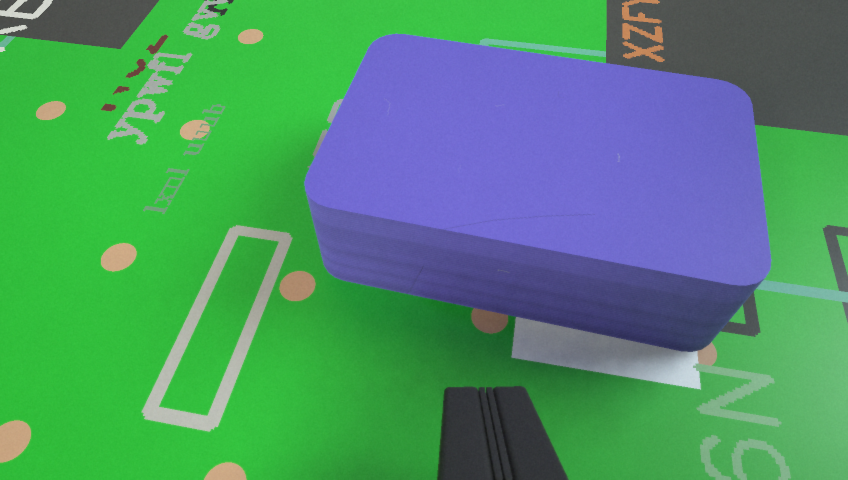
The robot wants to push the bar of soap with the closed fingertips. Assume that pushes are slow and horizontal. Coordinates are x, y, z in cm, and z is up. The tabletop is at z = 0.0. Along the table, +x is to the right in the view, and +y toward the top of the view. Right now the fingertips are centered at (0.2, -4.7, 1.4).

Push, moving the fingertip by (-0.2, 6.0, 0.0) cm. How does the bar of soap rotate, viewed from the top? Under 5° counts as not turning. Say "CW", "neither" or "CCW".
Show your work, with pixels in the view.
The push goes from (484, 437) to (459, 172).
In the view, it goes mostly up.
The center of mass is at (531, 179).
The push's line passes left of the center of mass.
Pushing up, left of the center of mass, turns it clockwise.
Answer: CW
